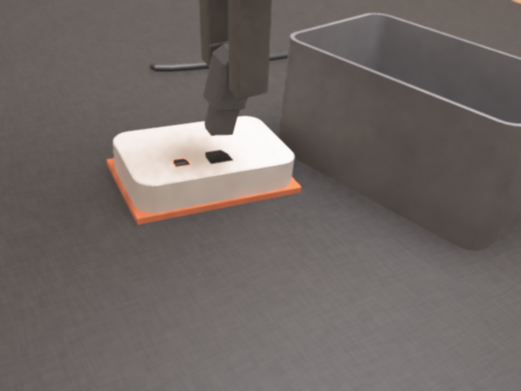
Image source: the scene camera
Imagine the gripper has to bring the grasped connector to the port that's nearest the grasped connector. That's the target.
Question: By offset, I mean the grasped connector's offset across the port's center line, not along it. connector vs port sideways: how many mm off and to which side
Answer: 1.4 mm, left

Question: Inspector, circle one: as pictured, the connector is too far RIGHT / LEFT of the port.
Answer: Left

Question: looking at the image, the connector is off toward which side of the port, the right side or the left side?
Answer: the left side

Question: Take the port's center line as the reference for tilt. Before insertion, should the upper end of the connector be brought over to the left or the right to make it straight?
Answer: left

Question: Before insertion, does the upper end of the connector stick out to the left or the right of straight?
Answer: right
